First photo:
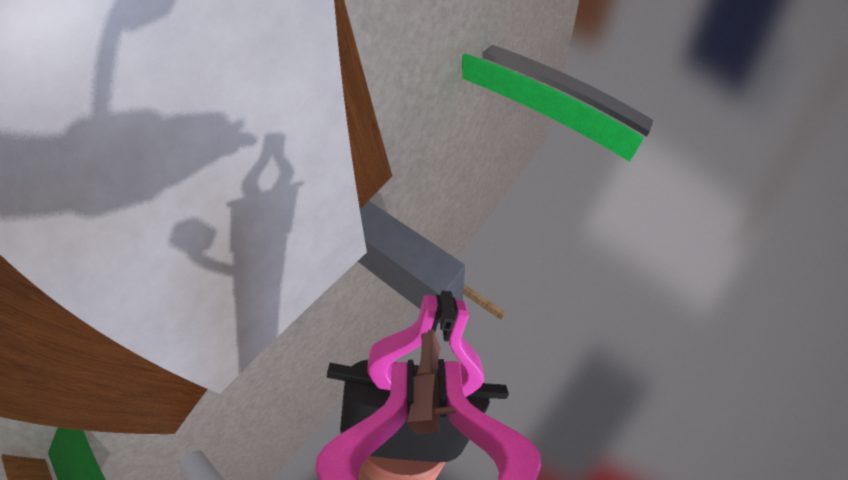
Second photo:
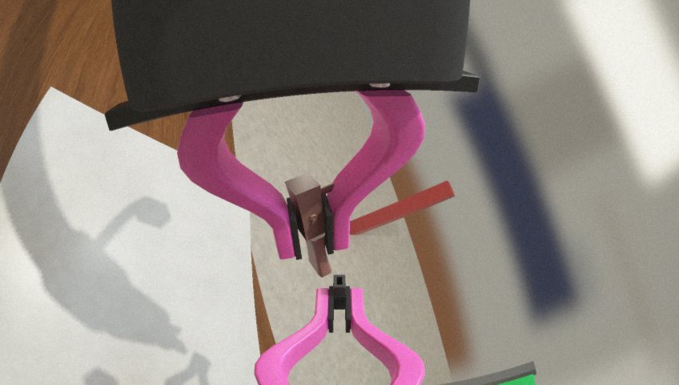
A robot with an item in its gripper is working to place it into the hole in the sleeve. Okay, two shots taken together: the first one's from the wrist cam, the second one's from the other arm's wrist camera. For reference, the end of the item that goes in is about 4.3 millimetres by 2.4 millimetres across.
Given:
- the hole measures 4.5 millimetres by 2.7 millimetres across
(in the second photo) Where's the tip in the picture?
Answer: (321,273)

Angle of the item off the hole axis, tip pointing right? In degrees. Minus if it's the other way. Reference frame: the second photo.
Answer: 5

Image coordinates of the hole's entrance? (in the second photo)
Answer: (339,280)

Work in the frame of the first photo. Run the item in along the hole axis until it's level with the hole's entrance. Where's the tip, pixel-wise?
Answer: (431,323)

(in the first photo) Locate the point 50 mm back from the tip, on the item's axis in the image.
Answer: (423,424)

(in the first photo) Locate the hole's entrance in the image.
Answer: (448,325)

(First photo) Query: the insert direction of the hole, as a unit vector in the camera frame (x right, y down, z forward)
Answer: [-0.01, -0.49, 0.87]

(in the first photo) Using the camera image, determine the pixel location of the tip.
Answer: (431,332)

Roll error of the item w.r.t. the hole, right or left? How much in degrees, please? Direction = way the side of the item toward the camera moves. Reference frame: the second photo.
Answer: Hard to tell from this view: somewhere between 15° right and 48° right. A closer look or another angle would help.

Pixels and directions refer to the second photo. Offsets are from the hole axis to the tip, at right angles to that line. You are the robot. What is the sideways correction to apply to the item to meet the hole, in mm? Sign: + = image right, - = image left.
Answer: +8 mm

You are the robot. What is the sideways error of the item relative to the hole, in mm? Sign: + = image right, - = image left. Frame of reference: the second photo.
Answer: -8 mm

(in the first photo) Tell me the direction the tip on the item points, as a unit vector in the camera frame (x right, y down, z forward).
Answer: [0.08, -0.48, 0.87]

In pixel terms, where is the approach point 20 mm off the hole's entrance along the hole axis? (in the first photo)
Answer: (450,356)

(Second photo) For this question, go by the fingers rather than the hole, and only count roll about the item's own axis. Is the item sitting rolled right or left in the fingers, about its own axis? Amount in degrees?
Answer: Can't tell exactly from this view: somewhere between 5° left and 28° right. A closer look or another angle would help.

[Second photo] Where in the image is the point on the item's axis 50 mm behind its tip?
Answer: (302,186)

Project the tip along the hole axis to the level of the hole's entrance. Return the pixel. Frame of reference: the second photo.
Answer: (322,280)

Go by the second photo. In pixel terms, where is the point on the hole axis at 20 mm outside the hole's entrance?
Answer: (339,254)

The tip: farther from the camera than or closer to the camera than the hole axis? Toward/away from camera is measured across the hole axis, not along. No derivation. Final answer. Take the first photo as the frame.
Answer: closer
